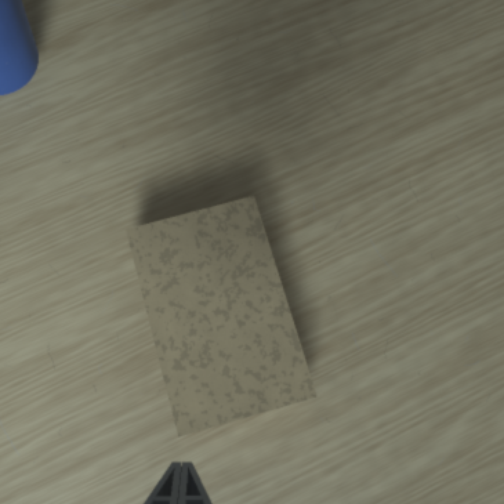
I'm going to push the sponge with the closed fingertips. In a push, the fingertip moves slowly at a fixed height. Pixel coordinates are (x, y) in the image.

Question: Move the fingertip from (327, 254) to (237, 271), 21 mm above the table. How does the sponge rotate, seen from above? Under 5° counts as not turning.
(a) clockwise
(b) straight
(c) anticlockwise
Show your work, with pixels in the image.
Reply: In the image, it goes mostly left.
The center of mass is at (217, 314).
The push's line passes above the center of mass.
Pushing left, above the center of mass, turns it counterclockwise.
Answer: c
